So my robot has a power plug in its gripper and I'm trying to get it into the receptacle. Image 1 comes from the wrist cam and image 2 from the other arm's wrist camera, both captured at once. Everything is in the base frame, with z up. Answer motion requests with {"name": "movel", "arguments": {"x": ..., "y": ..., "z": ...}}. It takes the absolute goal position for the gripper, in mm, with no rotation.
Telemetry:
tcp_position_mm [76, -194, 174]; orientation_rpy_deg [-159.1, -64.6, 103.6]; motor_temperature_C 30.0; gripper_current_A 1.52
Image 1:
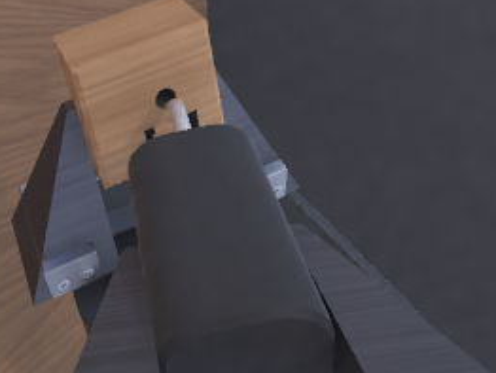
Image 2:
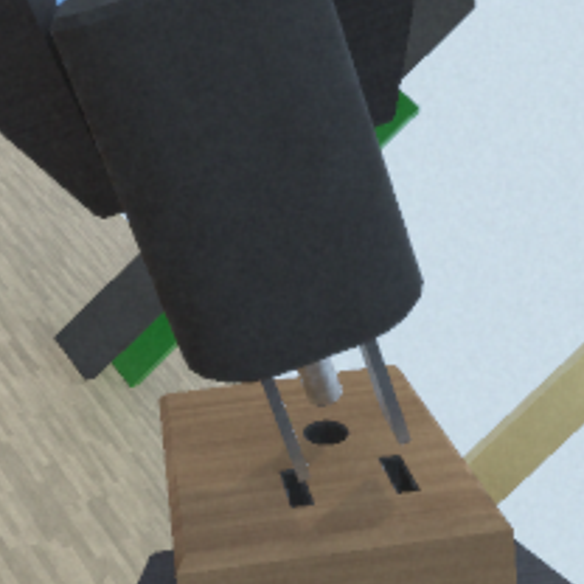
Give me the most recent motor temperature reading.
30.0 C
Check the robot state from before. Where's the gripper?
[76, -194, 174]
